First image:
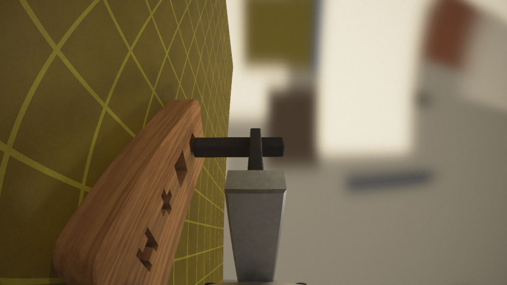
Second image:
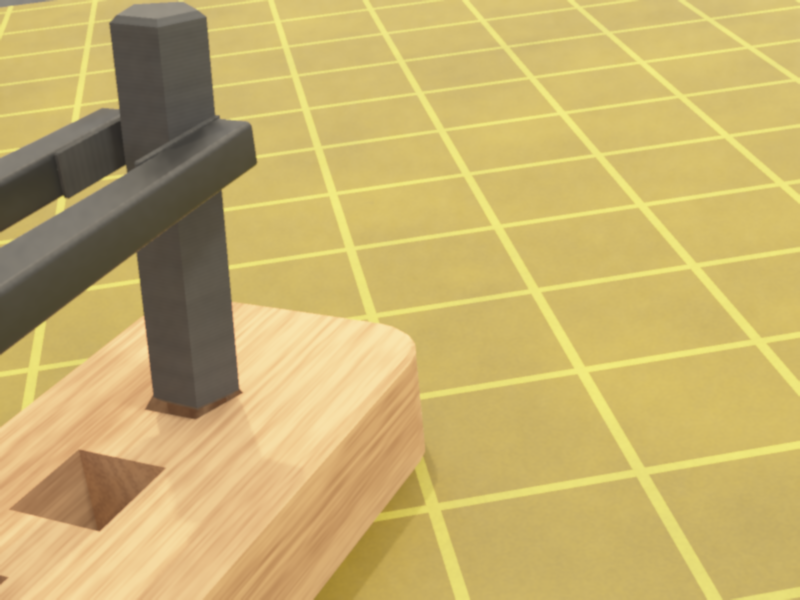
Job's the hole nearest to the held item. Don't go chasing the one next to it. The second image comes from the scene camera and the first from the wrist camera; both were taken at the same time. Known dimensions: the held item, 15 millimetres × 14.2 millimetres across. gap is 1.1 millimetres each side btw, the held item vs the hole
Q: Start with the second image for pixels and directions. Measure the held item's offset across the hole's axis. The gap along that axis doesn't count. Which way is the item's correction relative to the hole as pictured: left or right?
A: Left
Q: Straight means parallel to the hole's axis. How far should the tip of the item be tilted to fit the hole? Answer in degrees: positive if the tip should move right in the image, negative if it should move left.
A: +4°
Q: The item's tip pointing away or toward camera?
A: toward
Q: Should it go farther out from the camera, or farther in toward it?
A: Farther out from the camera, 2 mm.
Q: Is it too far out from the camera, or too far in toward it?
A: Too far in toward the camera, 2 mm.
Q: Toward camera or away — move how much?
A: 2 mm away from the camera.
